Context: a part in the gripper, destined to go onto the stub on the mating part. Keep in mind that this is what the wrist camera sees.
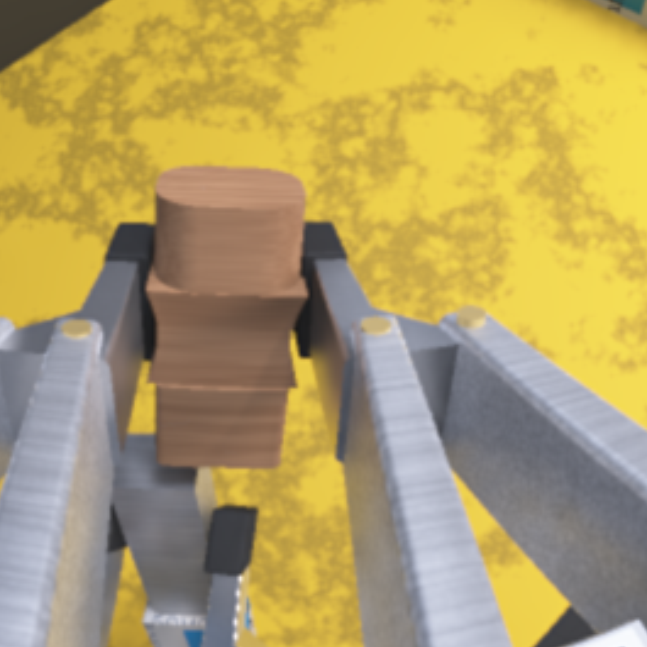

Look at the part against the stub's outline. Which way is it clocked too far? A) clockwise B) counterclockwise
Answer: B
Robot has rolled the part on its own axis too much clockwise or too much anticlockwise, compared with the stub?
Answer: anticlockwise
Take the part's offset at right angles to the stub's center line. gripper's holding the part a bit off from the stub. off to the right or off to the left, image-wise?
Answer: to the right
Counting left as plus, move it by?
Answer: 15.0 mm
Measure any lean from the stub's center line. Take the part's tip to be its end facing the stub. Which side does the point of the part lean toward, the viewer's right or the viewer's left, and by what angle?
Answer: The viewer's left, 8.6°
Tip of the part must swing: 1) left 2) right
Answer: 2
